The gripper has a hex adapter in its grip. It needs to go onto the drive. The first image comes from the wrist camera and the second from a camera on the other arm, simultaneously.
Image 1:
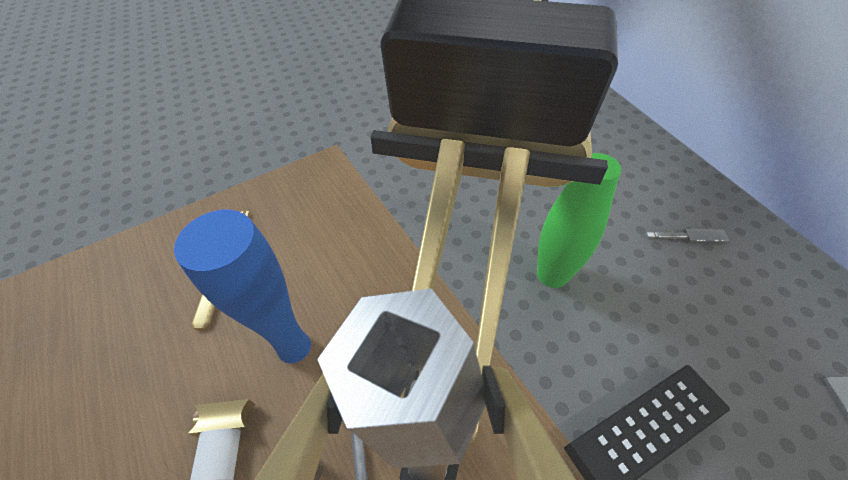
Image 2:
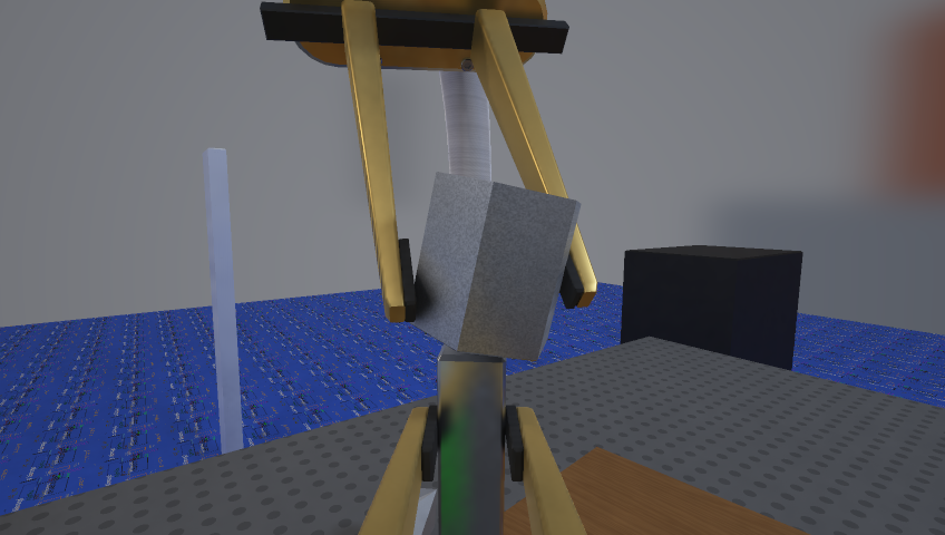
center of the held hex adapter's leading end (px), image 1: (425, 405)
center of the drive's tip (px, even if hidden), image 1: (430, 411)
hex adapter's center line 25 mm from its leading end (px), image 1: (397, 358)
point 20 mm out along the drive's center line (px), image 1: (430, 382)
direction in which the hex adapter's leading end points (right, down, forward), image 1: [0.21, 0.65, 0.73]
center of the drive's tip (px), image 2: (473, 345)
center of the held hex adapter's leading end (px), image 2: (479, 332)
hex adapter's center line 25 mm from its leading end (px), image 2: (508, 203)
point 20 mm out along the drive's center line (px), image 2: (473, 242)
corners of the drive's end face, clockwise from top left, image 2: (449, 336), (501, 338), (501, 356), (441, 354)
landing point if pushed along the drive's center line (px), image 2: (479, 346)
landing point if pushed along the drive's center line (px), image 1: (425, 409)
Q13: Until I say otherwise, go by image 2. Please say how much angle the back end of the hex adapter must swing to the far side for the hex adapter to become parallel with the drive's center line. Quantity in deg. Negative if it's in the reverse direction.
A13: +1
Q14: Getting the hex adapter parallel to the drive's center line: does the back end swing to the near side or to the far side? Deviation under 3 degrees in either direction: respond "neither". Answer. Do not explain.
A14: neither
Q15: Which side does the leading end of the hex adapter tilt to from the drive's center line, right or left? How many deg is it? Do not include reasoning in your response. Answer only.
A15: left, 12 degrees
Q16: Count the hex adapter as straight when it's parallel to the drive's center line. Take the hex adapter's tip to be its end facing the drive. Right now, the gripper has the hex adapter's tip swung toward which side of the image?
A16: Left
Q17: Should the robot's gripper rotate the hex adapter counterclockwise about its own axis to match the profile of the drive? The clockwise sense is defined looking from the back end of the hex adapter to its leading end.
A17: yes
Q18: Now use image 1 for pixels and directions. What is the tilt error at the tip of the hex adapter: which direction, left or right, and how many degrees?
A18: Right, 11°
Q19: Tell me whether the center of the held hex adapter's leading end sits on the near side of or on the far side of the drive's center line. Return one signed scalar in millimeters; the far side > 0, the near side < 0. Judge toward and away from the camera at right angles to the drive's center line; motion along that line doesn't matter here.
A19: +0.5
